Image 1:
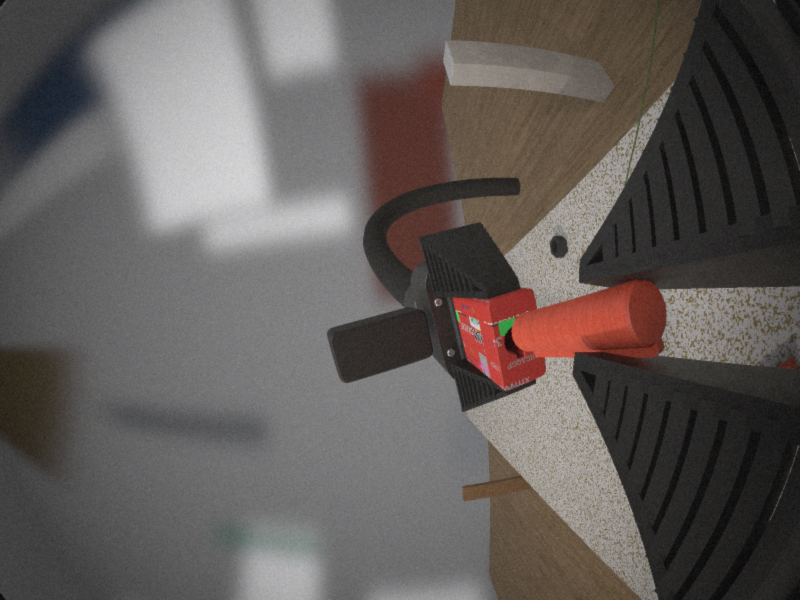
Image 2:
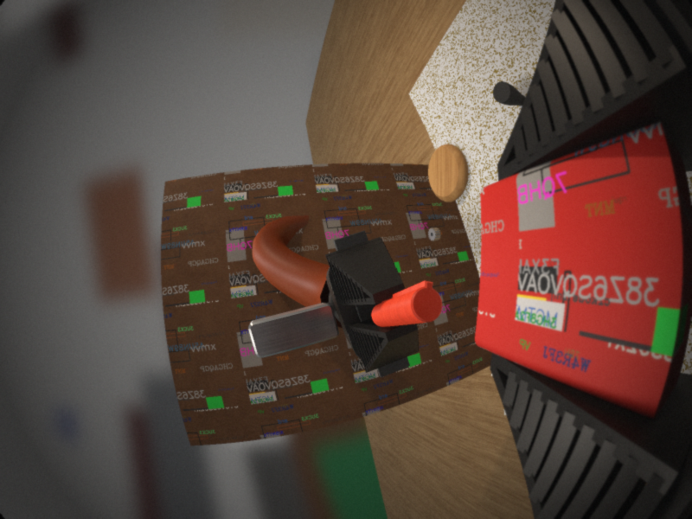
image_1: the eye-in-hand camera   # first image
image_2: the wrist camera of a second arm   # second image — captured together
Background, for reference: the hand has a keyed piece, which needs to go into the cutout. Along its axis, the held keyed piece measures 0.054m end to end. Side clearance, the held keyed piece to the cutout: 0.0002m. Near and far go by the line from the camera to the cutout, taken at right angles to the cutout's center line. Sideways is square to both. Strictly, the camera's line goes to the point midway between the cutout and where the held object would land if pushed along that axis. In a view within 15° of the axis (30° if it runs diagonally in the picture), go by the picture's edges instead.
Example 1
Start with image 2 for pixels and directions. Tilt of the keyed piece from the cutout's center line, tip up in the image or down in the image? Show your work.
Tip at (427, 304)
50 mm back along its center line: (385, 314)
If it were straight, that would be at (385, 290)
The difference has a component of 23.6 px down in the image
At about 1.83 px/mm, that's 23.6 / 1.83 = 12.9 mm
Its back end leans asin(12.9 / 50) = 15° that way, so its tip points up in the image
Final answer: up
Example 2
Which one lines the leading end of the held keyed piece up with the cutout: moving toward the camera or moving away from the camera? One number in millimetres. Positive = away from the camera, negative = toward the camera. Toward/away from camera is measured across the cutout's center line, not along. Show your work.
Image 2: tip at (427, 304), cutout at (509, 271)
Image 1: tip at (528, 331), cutout at (518, 339)
Let g be the gap along the axis, d the offset away from image 2's camera, and s the offset downward in image 2
s ≈ 14.5 mm
In image 2 it looks 29.0 mm out along the axis: 0.71 g - 0.7 d + 0.09 s = 29.0
In image 1 it looks 2.3 mm out along the axis: 0.53 g + 0.58 d - 0.61 s = 2.3
Solving: g = 30.5 mm, d = -8.6 mm
Final answer: 8.6
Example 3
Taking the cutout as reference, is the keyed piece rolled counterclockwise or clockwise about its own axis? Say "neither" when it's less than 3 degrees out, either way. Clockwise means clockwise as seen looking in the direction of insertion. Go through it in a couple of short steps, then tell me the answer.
Across its tip, its midline runs from (425, 323) to (429, 285)
Matched to the cutout, that would run from (428, 323) to (426, 285)
So it's rolled about 9° counterclockwise
Final answer: counterclockwise
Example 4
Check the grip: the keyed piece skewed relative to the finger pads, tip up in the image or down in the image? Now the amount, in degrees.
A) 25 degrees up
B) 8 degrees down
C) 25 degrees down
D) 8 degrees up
D
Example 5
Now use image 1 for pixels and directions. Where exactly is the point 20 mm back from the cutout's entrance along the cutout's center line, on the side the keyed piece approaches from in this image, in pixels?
(542, 350)
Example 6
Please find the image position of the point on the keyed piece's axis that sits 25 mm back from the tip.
(569, 325)
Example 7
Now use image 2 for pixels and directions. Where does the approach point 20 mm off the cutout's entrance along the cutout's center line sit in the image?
(469, 269)
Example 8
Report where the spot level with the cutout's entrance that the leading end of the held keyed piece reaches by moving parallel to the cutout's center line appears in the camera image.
(478, 320)
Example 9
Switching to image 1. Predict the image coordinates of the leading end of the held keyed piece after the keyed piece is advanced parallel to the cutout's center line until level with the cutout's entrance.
(492, 318)
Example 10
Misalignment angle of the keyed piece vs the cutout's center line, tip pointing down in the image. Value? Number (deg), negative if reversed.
12
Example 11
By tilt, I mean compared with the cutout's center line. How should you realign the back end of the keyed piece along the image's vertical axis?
Tilt it down
